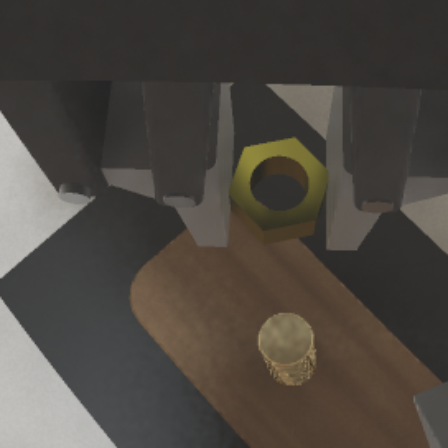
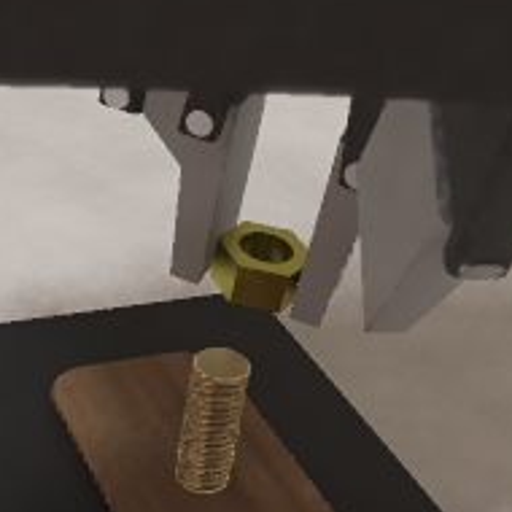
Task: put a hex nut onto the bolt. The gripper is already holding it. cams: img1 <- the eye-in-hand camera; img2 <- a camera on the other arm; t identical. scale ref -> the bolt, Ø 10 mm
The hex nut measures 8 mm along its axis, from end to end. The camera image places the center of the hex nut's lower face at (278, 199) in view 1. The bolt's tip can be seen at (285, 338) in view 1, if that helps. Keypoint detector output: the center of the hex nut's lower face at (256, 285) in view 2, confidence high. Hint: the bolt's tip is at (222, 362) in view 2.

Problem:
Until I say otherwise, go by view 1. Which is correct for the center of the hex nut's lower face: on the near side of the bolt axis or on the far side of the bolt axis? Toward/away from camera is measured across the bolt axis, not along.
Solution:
far side
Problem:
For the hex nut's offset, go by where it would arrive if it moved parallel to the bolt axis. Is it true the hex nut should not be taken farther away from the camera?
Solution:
Yes
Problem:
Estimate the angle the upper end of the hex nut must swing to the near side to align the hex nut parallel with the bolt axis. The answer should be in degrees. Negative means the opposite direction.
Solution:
-2
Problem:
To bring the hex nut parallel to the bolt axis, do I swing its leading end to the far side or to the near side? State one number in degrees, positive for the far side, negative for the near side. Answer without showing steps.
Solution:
-2
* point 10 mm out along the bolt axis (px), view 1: (282, 326)
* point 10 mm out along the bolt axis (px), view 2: (230, 313)
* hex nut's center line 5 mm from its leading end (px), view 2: (262, 263)
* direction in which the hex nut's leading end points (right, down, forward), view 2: [-0.15, 0.85, 0.51]
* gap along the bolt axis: 0.0007 m
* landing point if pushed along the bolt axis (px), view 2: (255, 288)
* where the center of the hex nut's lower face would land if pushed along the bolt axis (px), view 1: (279, 201)
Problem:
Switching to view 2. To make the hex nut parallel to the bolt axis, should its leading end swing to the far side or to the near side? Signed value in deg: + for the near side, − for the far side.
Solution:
2
